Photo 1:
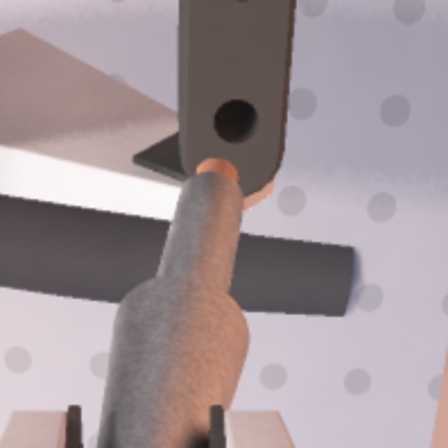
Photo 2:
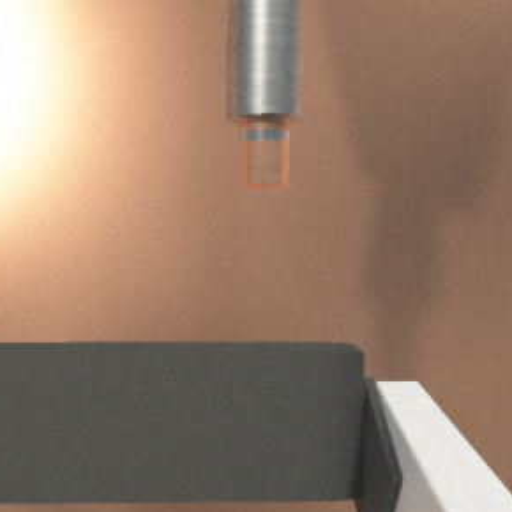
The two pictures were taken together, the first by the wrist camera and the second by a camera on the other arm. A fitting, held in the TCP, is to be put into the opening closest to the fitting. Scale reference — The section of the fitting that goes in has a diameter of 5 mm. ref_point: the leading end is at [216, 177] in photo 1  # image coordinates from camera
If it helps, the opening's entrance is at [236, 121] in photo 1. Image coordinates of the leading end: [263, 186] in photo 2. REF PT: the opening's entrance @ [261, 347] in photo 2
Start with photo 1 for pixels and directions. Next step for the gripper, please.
Swing the fitting's back end 8 degrees right, pivoting on its leading end. Move the fitting 3 mm right and 1 mm farther from the camera. Then push it straight in.
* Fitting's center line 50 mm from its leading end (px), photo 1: [157, 439]
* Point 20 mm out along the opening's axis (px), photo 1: [246, 197]
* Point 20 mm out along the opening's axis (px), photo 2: [262, 152]
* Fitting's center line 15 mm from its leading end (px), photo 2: [265, 23]
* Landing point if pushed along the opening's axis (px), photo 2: [262, 344]
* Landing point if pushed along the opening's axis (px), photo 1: [211, 119]
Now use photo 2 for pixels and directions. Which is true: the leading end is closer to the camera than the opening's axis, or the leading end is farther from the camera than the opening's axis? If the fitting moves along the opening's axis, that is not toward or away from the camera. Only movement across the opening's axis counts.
Closer
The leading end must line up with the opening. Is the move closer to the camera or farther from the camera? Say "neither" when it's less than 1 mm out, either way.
Farther
